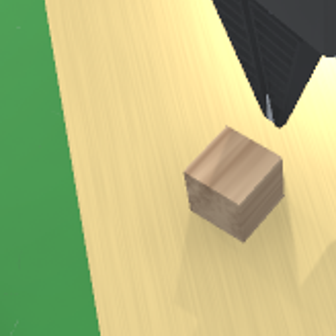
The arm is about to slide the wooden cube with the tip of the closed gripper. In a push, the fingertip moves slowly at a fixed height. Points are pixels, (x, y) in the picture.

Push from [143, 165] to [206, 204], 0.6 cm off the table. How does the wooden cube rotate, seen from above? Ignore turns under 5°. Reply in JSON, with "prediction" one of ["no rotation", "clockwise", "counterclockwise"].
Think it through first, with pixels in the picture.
In the picture, it goes mostly right.
The center of mass is at [235, 184]. Projected to the push's height, it's at [236, 195].
The push's line passes below the center of mass.
Pushing right, below the center of mass, turns it counterclockwise.
Answer: {"prediction": "counterclockwise"}
